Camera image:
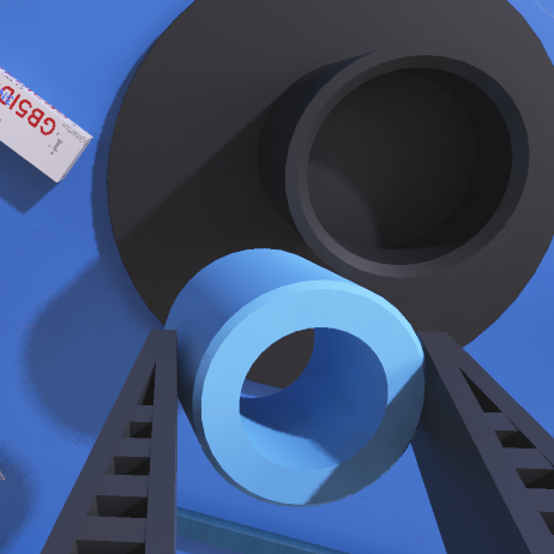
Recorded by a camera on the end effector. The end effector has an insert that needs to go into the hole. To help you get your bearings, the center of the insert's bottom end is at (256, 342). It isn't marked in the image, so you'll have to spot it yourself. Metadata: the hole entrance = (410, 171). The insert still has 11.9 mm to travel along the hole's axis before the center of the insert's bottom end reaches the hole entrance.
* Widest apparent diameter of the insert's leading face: 190 px
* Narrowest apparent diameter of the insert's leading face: 175 px
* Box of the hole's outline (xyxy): [308, 67, 517, 266]
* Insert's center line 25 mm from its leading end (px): (306, 393)
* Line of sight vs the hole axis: 19°
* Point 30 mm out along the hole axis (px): (479, 191)
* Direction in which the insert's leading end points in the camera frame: [-0.08, -0.21, 0.97]
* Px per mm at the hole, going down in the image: 5.4
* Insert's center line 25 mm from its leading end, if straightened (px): (273, 399)
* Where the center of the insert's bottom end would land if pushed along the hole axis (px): (250, 321)

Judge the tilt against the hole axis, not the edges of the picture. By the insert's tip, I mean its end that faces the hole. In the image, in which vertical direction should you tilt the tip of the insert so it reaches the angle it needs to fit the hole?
Up

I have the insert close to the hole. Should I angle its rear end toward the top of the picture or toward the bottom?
Bottom

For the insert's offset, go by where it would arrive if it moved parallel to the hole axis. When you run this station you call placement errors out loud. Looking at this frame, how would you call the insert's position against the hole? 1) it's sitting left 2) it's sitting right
1

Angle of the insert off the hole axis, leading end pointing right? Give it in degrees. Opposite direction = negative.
-11

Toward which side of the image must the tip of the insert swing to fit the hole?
Right

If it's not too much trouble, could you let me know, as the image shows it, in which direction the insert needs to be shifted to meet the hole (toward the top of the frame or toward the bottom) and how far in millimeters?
Toward the top of the frame, 31 mm

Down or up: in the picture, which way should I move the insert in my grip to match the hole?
up
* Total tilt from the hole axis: 11°
